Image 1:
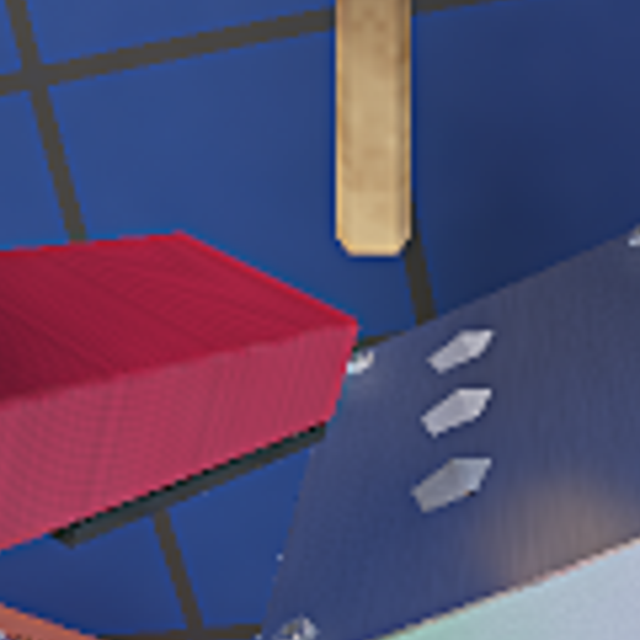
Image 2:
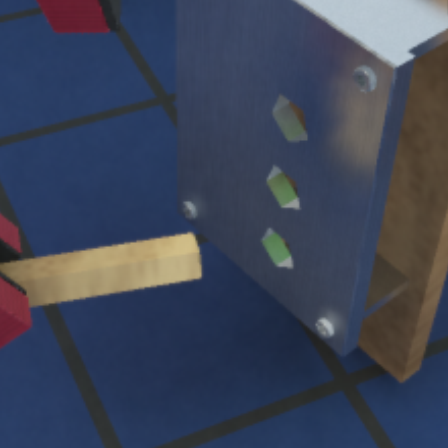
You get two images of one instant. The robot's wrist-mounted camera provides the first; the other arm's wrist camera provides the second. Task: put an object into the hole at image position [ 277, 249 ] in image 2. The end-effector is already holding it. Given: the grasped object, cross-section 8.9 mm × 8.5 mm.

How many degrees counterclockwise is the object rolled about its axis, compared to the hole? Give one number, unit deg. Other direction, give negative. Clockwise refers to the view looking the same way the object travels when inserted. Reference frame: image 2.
5

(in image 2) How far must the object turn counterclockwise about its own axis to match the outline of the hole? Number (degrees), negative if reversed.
-5

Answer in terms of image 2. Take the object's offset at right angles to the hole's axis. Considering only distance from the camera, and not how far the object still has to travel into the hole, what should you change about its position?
Move it farther from the camera

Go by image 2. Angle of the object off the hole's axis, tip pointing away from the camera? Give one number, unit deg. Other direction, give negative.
-17

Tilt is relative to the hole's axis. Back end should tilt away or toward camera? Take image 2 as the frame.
toward

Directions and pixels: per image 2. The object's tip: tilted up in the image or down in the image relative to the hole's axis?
down

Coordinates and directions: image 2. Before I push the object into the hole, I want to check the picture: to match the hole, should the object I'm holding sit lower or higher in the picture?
lower

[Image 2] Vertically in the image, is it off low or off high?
High
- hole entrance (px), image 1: (460, 349)
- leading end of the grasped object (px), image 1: (373, 245)
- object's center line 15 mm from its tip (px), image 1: (373, 125)
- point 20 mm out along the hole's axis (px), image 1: (393, 225)
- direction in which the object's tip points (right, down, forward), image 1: [0.00, 0.94, 0.34]
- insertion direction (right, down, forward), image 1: [0.46, 0.84, 0.28]
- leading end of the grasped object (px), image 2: (197, 256)
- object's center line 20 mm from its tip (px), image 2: (93, 273)
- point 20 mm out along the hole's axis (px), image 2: (205, 295)
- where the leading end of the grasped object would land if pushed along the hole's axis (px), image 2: (283, 204)
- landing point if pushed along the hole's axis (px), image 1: (455, 395)
